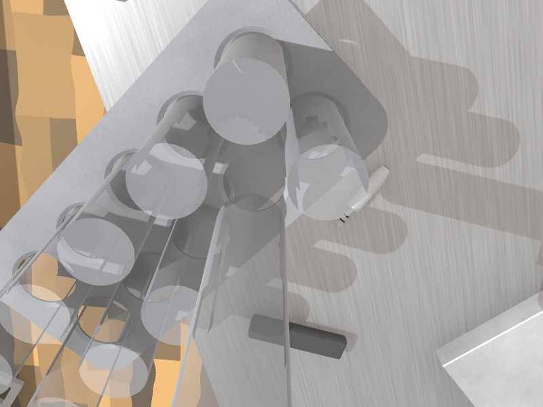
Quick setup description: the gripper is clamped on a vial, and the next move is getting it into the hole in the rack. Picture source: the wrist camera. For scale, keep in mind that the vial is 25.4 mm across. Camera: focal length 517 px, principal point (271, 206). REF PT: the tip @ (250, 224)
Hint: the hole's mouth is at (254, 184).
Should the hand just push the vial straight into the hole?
Yes. It's lined up and straight, so guide it straight in.
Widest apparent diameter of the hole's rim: 63 px
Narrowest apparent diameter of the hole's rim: 58 px
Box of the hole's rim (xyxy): [222, 154, 285, 212]
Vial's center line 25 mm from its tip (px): (247, 257)
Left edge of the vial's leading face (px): (219, 221)
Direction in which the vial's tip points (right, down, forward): [0.01, -0.41, 0.91]
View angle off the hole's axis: 21°
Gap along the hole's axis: 40 mm
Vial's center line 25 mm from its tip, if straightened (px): (247, 257)
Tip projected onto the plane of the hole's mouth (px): (254, 184)
